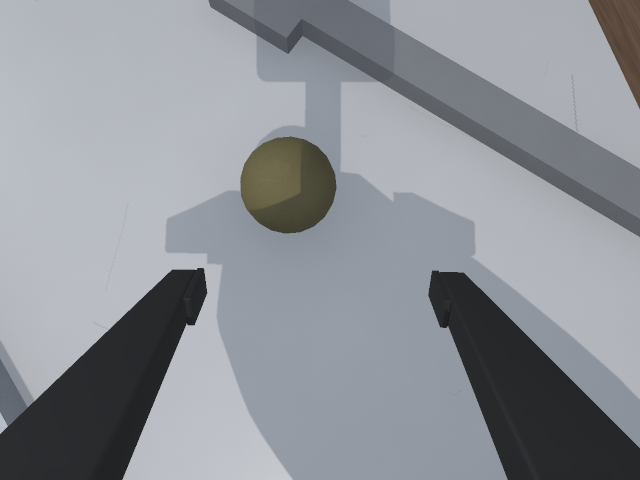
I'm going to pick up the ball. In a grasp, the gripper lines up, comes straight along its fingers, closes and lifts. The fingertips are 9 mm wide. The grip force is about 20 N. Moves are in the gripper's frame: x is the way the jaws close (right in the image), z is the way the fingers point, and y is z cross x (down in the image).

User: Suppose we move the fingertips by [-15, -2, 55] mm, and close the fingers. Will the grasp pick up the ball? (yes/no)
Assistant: no

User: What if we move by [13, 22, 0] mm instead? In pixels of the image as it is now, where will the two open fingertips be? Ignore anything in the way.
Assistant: [255, 339] and [461, 341]
